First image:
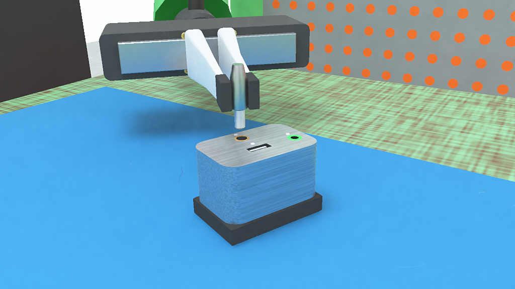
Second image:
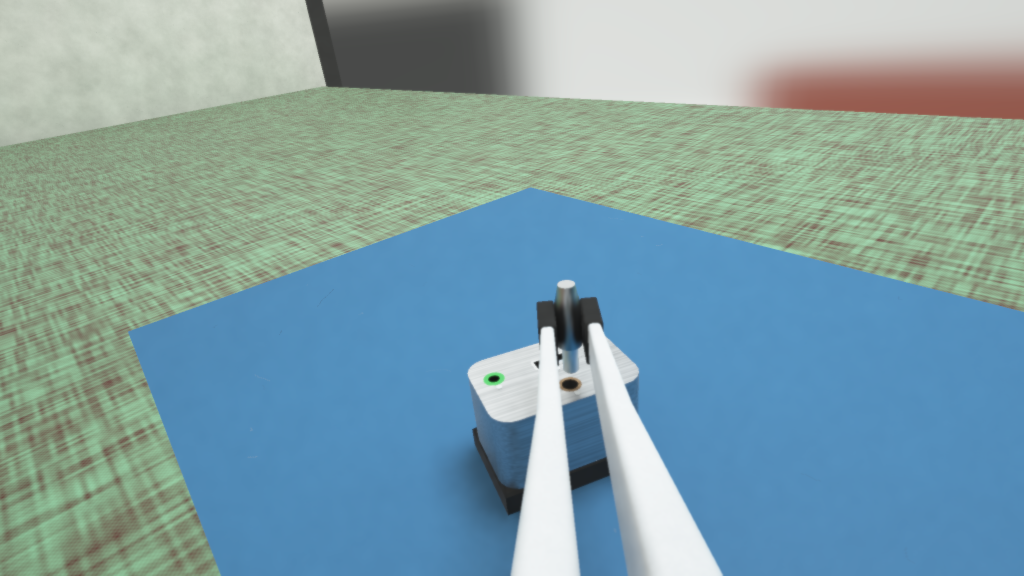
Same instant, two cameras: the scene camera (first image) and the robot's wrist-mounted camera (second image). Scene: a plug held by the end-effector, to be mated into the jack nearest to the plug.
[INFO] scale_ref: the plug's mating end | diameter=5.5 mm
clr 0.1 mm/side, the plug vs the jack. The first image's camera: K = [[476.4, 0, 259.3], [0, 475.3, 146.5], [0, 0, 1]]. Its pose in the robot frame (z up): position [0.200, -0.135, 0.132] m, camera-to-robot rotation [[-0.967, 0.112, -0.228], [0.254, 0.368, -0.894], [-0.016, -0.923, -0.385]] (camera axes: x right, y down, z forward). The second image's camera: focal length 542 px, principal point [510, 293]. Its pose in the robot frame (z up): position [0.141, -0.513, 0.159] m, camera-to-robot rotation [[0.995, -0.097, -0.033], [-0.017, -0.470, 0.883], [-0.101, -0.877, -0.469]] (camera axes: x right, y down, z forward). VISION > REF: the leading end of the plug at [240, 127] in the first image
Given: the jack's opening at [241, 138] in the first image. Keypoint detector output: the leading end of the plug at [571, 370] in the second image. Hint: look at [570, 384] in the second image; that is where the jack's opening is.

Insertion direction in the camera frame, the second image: [0.10, 0.88, 0.47]
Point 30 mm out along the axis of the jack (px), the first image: [239, 82]
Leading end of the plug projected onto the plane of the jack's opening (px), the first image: [240, 138]
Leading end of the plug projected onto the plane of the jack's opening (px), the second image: [572, 384]
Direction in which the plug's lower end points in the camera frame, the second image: [0.10, 0.88, 0.47]
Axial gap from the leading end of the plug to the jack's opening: 5.9 mm
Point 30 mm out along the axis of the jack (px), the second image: [565, 309]
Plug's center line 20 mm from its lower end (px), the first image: [238, 90]
